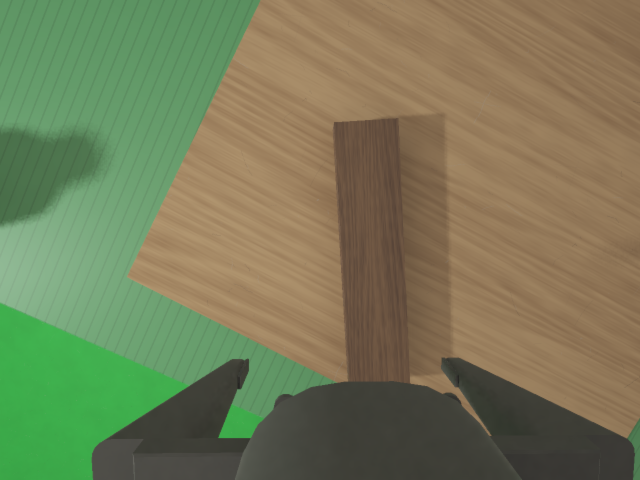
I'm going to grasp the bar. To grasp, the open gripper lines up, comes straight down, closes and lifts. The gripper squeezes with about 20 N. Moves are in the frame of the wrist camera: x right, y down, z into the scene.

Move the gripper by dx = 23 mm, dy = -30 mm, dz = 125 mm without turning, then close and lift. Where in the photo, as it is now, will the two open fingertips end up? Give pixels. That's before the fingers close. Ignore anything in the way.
[313, 264] and [415, 264]

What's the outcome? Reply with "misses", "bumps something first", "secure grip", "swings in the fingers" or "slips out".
secure grip

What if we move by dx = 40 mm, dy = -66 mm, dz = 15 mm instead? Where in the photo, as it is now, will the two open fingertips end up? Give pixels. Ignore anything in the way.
[349, 198] and [522, 197]

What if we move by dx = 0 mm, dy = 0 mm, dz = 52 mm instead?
[267, 331] and [408, 330]

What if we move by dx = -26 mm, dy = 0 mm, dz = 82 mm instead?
[232, 319] and [354, 318]

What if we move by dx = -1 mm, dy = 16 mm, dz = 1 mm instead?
[248, 403] and [438, 402]
